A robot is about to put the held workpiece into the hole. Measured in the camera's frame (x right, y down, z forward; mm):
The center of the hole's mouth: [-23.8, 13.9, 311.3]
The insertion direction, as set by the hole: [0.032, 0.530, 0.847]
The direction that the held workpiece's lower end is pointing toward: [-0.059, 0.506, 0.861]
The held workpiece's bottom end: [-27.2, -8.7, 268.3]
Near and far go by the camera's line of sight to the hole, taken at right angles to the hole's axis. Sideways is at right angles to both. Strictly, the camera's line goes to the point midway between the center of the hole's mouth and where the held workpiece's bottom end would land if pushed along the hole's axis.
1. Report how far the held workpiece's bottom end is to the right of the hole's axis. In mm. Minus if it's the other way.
-3
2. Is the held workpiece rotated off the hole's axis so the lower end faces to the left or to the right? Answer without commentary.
left
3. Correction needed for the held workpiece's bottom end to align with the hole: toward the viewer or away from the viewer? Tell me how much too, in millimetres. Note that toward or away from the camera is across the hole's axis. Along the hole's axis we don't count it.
3 mm away
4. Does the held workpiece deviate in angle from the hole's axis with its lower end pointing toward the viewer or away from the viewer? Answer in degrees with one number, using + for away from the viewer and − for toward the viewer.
3
